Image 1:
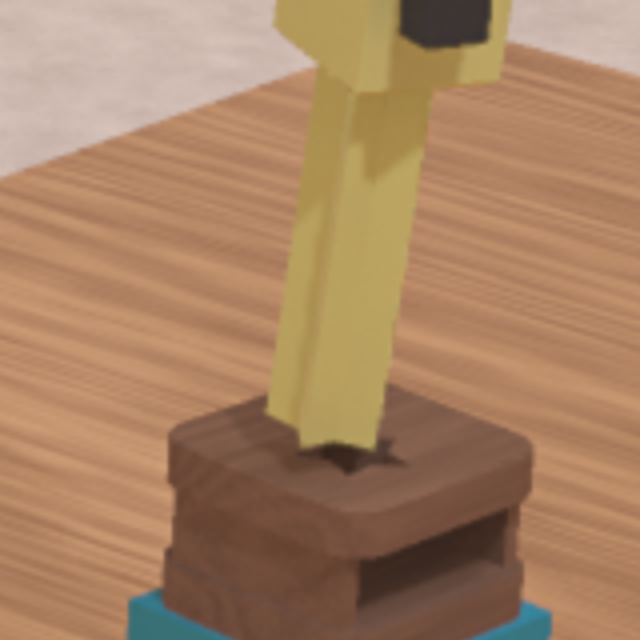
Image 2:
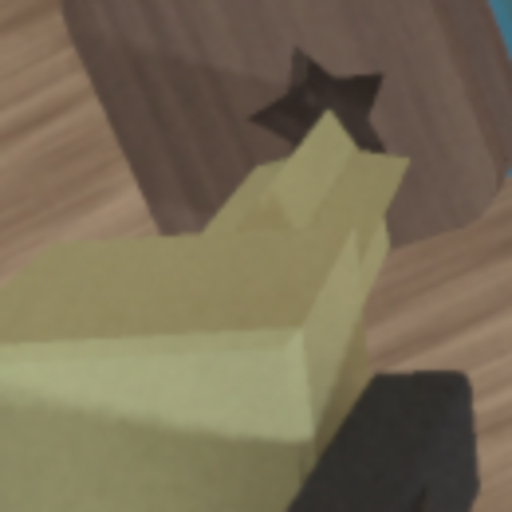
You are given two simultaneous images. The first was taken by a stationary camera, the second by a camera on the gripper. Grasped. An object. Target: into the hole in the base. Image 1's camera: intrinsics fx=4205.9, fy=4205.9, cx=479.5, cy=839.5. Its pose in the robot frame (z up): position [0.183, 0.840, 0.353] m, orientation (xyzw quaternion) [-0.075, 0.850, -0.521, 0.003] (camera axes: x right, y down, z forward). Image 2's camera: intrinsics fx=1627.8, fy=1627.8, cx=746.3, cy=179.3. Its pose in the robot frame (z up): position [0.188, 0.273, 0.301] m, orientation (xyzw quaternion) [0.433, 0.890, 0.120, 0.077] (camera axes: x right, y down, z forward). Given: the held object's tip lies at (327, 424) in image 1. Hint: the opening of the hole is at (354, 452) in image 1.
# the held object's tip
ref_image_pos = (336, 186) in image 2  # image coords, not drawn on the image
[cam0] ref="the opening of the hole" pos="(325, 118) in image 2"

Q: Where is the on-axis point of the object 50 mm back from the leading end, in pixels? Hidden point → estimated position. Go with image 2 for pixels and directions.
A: (245, 334)

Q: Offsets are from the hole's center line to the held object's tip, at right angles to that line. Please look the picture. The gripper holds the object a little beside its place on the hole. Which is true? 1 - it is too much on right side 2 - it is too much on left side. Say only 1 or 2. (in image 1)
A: 2

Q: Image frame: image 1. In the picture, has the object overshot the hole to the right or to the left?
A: It has overshot to the left.

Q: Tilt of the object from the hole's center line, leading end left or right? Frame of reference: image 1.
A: Left

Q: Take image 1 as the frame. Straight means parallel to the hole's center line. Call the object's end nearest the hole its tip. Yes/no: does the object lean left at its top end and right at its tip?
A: no

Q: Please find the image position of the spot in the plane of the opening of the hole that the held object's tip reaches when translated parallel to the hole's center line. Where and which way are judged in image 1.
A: (325, 465)

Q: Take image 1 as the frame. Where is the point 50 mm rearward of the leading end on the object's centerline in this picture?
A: (376, 111)

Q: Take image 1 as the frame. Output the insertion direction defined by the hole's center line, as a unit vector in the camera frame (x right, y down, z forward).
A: [-0.07, 0.89, 0.46]

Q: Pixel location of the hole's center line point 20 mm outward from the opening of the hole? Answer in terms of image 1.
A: (362, 327)

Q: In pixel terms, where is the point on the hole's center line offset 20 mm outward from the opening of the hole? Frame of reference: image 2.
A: (272, 164)

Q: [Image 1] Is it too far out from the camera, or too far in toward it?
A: Too far in toward the camera, 5.6 mm.

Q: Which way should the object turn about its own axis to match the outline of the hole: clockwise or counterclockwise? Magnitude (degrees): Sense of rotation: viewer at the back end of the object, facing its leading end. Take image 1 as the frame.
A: Counterclockwise, 17°

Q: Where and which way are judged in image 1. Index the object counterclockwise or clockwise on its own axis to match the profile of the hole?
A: Counterclockwise

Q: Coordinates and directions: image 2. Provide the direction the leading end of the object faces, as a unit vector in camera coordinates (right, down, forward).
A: [-0.08, -0.25, 0.96]

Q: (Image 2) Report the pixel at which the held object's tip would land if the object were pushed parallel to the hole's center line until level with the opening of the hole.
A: (351, 171)

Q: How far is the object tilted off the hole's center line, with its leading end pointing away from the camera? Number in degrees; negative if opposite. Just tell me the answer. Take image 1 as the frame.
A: +5

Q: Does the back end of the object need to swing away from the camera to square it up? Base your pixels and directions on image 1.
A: Yes

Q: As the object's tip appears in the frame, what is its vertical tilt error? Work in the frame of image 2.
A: Tip tilted down

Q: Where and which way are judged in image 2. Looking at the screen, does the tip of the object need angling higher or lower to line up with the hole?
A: Higher
